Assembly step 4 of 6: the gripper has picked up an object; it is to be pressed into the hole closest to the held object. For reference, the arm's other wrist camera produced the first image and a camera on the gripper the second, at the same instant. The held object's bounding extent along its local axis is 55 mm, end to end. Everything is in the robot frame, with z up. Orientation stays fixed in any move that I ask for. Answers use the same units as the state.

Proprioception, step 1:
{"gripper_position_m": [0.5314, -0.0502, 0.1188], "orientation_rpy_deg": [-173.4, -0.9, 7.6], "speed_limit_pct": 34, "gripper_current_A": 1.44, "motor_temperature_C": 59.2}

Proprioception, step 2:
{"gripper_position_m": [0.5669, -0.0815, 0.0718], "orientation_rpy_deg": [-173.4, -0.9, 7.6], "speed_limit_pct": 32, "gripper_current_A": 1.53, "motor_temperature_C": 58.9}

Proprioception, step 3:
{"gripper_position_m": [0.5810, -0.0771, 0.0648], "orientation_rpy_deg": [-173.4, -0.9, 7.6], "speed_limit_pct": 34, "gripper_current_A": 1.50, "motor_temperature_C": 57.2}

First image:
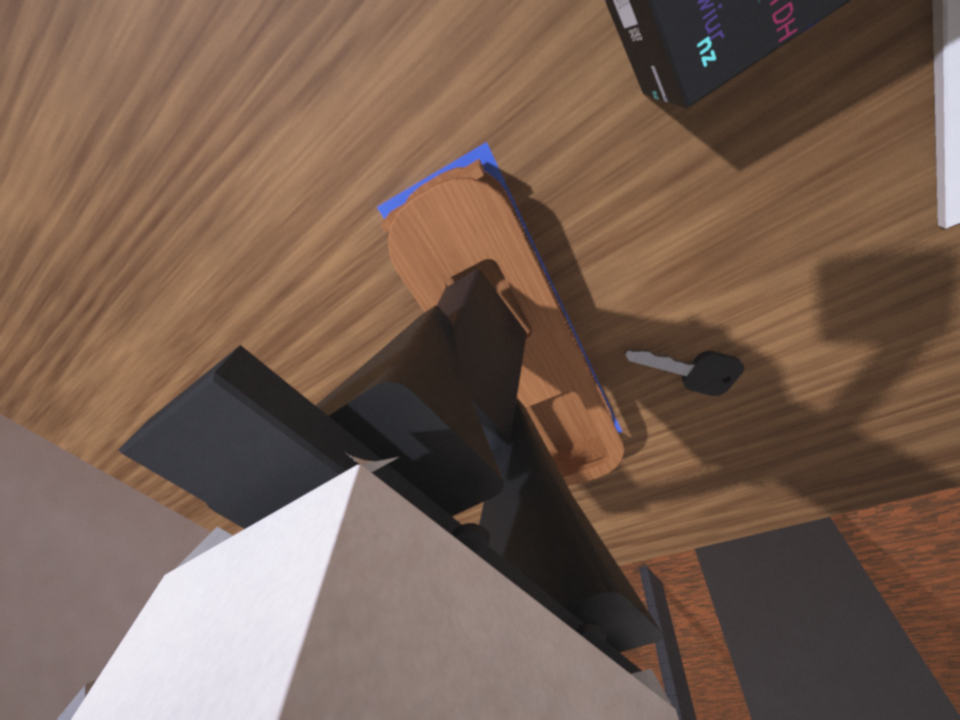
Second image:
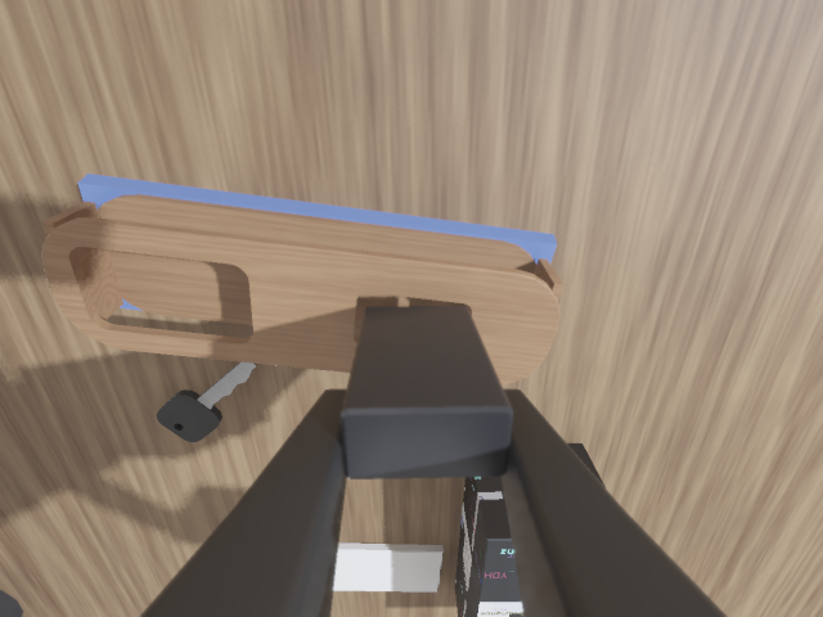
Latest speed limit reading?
34%
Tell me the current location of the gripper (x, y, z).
[0.5810, -0.0771, 0.0648]
